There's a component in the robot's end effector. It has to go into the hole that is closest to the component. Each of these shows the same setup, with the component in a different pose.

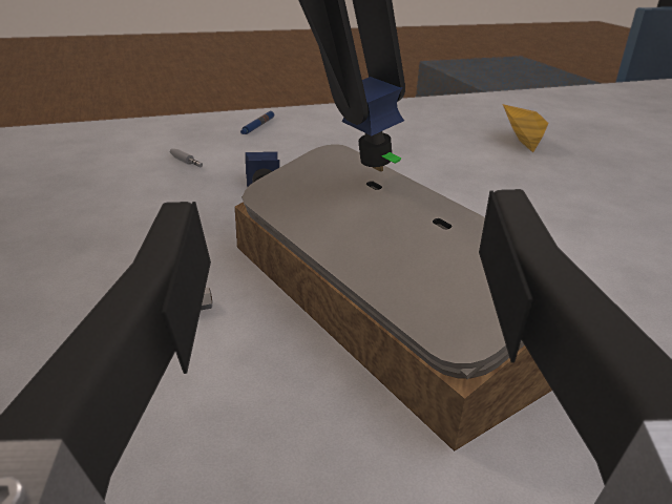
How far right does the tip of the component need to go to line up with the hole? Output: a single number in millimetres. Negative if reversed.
-3
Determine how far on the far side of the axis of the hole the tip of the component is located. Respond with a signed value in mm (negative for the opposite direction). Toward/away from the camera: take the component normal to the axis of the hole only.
4
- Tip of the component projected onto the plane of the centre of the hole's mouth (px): (379, 179)

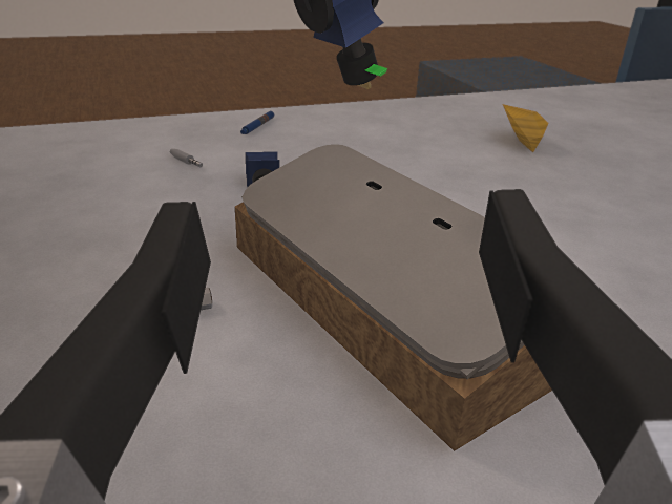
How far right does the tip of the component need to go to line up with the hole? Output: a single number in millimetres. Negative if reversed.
-4
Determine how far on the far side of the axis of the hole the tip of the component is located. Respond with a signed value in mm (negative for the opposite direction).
-6
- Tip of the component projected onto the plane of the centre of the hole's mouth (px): (384, 189)

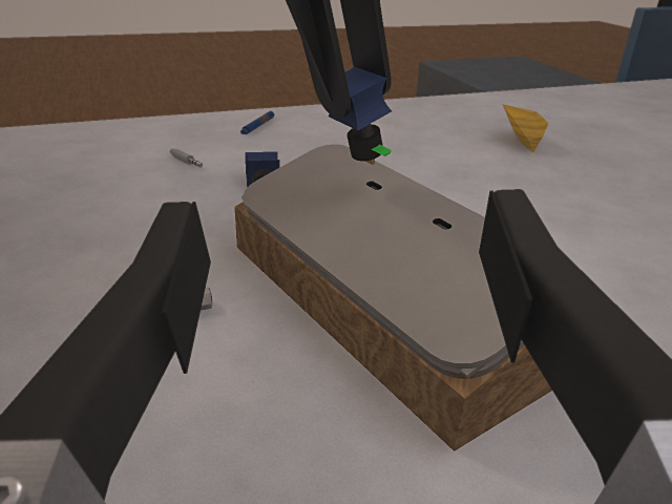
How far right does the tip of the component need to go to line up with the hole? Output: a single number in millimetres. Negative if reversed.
0
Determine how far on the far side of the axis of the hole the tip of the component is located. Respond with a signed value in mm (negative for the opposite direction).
0
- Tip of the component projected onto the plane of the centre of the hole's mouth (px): (374, 185)

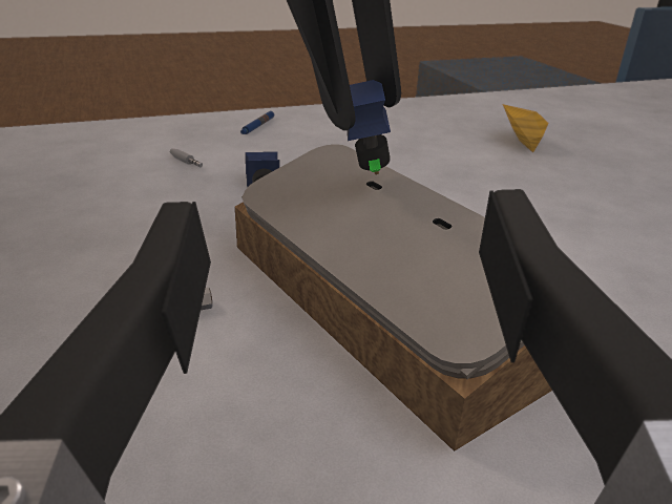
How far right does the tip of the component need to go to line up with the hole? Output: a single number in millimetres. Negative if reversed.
-2
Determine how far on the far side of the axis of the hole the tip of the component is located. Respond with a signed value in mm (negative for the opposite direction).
3
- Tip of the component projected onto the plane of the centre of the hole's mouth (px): (378, 181)

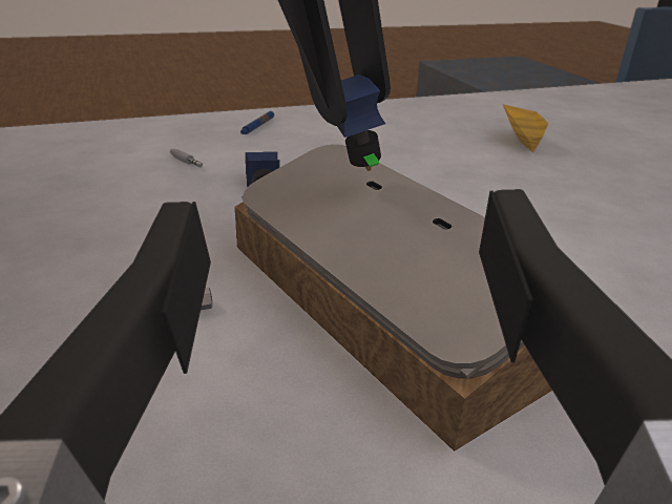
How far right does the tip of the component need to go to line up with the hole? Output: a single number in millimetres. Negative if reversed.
1
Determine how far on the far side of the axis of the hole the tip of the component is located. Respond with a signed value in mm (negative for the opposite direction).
1
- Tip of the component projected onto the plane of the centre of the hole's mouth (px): (371, 185)

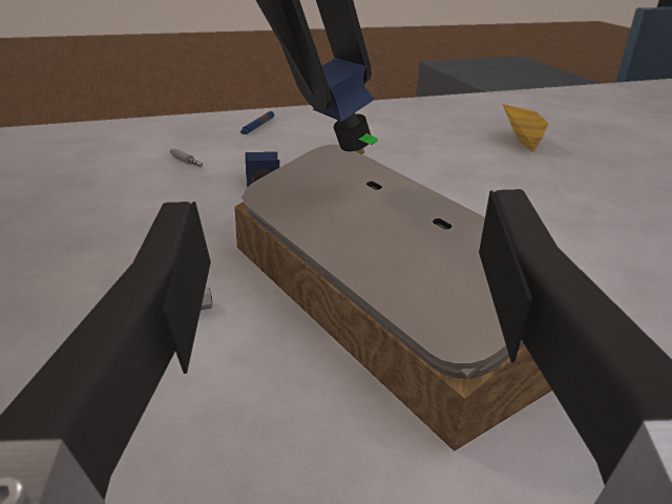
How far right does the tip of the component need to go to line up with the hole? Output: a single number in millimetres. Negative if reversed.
4
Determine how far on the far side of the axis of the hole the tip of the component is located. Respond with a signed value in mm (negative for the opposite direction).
2
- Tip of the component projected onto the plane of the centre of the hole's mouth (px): (366, 184)
